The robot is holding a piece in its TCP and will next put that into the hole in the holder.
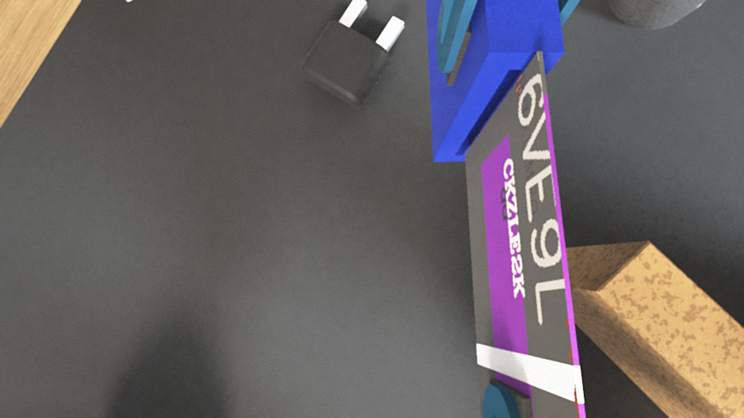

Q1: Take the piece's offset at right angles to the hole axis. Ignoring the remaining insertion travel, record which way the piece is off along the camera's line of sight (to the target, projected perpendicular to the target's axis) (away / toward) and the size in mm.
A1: Toward, 10.5 mm
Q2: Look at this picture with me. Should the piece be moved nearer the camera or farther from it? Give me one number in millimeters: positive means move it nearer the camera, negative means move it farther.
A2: -10.5 mm
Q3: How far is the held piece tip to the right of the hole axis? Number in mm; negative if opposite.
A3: 3.7
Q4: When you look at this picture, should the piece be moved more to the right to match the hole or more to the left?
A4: left
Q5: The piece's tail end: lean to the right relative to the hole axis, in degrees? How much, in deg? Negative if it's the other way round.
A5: 0
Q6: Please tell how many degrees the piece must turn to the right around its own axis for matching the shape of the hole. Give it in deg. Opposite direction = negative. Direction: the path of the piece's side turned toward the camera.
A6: -1
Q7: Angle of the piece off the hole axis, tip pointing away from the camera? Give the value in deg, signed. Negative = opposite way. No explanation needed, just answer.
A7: 2
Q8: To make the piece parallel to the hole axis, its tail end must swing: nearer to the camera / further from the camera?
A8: Further
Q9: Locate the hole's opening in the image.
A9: (480, 122)
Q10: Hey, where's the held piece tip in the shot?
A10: (494, 114)
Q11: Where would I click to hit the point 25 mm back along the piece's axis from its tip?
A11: (501, 206)
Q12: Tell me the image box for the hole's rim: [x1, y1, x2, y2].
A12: [454, 69, 522, 155]
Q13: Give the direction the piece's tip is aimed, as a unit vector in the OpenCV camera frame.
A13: [0.00, -0.97, 0.25]
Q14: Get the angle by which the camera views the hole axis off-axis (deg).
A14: 67°
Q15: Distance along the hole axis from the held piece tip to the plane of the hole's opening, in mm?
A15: 2.8 mm
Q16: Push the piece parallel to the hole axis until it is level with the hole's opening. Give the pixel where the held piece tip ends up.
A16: (493, 104)
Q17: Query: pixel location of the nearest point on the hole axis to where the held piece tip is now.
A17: (481, 131)
